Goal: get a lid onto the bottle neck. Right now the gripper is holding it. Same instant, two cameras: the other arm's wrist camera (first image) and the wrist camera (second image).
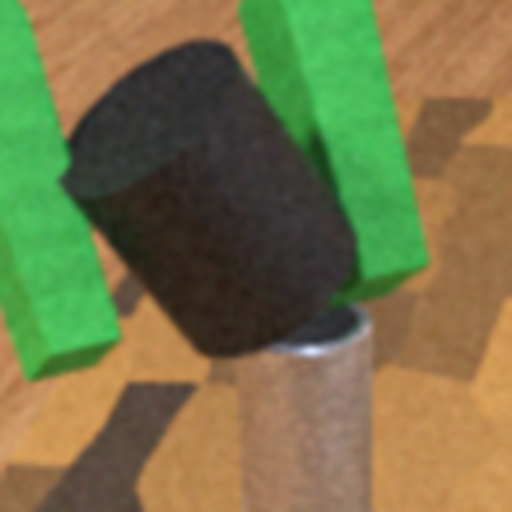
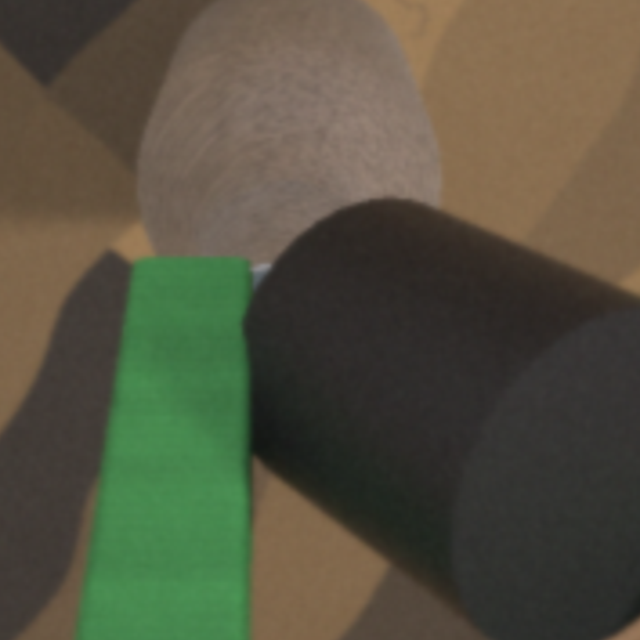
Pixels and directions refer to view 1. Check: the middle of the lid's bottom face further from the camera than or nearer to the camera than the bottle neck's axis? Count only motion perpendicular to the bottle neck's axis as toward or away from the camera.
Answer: Nearer

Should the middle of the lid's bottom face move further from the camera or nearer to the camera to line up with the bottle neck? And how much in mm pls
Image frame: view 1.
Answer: Further, 4.3 mm

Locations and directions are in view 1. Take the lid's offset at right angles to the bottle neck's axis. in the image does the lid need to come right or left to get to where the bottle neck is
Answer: right

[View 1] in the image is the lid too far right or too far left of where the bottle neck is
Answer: too far left

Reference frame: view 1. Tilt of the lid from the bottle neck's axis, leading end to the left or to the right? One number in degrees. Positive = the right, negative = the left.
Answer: 29

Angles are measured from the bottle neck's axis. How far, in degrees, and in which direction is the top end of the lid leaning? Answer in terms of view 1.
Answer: 29° to the left

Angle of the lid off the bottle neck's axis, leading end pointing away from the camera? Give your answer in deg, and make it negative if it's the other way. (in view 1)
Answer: 13

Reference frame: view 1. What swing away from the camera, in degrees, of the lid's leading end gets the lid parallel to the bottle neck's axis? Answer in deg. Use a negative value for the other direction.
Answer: -13
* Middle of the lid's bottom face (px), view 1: (270, 284)
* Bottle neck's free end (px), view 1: (302, 321)
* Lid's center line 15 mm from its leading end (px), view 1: (169, 151)
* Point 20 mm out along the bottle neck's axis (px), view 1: (295, 89)
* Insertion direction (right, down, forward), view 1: [0.08, 0.82, 0.57]
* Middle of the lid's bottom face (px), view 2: (363, 347)
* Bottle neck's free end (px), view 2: (287, 360)
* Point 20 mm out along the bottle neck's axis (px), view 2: (285, 525)
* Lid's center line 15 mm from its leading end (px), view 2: (549, 455)
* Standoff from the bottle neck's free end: 5.4 mm
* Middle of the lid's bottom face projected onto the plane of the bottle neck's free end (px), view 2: (359, 312)
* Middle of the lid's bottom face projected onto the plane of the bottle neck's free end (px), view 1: (273, 344)

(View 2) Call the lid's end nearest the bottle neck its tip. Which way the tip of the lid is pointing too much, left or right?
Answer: It points too much to the left.

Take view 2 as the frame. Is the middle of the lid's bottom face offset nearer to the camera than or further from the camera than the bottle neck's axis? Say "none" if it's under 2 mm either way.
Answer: Nearer

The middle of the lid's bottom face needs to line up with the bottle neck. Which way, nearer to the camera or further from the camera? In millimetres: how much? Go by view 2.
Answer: Further, 2.7 mm
